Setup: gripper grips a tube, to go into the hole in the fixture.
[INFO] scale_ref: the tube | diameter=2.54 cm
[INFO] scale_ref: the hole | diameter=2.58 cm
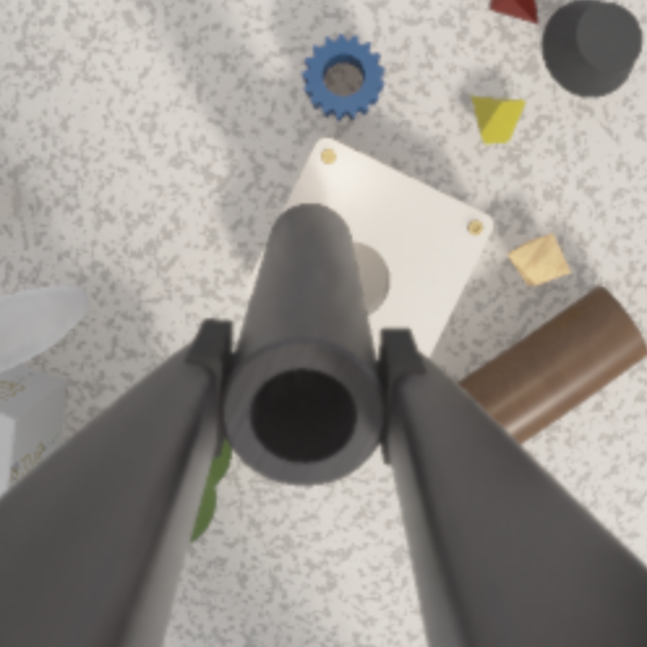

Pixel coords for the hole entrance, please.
(350, 281)
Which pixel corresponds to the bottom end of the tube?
(310, 244)
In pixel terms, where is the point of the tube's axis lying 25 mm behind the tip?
(309, 263)
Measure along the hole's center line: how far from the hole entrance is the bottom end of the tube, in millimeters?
Can't tell exactly when looking along the axis: probably 0 to 26 mm. A look from the side would help.
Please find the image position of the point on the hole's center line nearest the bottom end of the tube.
(350, 287)
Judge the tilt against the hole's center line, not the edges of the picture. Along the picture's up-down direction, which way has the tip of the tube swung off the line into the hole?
Upward
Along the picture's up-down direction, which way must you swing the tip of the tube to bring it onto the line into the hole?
Downward
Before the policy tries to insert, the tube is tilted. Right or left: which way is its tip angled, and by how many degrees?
Left, 2 degrees
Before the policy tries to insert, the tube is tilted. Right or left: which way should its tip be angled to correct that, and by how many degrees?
Right, 2 degrees
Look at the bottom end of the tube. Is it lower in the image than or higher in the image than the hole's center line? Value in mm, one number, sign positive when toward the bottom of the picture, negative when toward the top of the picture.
-13
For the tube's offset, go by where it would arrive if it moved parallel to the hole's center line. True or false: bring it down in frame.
True
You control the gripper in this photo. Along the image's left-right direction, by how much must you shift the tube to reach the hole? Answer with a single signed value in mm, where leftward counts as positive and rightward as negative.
-12 mm
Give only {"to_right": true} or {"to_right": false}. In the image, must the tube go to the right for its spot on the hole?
{"to_right": true}
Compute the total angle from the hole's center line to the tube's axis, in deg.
8
